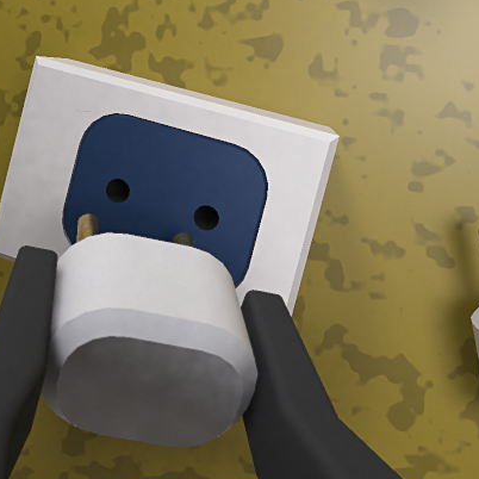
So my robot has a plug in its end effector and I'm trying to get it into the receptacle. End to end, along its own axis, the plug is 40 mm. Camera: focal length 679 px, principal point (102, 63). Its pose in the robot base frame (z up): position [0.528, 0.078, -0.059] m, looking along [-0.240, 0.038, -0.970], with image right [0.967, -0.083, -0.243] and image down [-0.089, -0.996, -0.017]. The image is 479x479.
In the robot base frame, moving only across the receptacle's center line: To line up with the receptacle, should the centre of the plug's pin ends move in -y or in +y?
+y
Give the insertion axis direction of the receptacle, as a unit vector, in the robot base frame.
[0.00, 0.00, -1.00]
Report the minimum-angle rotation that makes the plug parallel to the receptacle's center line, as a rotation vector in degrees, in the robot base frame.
[-23, -12, 0]
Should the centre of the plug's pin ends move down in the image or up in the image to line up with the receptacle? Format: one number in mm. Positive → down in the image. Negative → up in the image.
-4
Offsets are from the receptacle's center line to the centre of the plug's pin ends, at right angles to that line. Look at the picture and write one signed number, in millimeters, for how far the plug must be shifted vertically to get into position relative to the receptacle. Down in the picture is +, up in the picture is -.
-4 mm
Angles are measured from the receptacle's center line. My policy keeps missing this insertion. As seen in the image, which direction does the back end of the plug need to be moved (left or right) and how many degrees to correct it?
Left, 13 degrees
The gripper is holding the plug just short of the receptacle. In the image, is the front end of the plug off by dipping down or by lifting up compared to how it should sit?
up
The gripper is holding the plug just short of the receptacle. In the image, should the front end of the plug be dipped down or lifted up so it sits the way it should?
down
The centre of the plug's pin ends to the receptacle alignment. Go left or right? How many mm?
Right, 4 mm
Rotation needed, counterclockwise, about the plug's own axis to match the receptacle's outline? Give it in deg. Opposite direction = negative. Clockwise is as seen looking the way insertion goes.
1
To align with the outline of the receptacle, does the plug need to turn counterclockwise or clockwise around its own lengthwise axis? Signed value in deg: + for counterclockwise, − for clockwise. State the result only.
1
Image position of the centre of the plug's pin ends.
(136, 231)
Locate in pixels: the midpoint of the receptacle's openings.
(161, 204)
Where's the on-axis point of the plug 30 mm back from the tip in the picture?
(145, 343)
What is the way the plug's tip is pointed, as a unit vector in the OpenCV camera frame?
[0.00, -0.35, 0.94]
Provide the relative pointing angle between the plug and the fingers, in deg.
0 degrees
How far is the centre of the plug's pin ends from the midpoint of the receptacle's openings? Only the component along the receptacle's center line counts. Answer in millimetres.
Can't tell exactly when looking along the axis: probably 0 to 14 mm. A look from the side would settle it.
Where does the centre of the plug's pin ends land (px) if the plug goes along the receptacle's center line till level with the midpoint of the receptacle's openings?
(142, 223)
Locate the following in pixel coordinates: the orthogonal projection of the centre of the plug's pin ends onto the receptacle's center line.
(155, 211)
